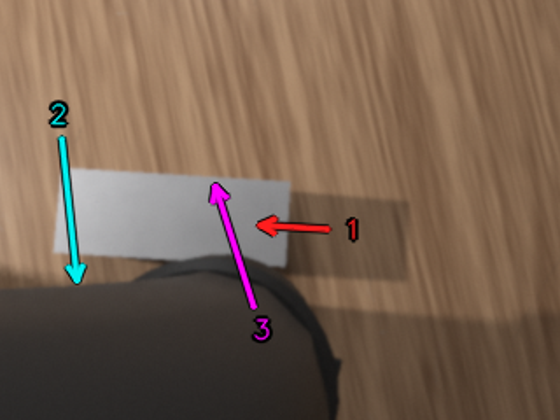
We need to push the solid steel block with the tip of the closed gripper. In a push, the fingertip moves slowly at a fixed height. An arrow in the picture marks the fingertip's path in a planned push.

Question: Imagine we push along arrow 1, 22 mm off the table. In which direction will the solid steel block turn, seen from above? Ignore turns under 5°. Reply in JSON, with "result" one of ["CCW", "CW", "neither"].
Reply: {"result": "neither"}
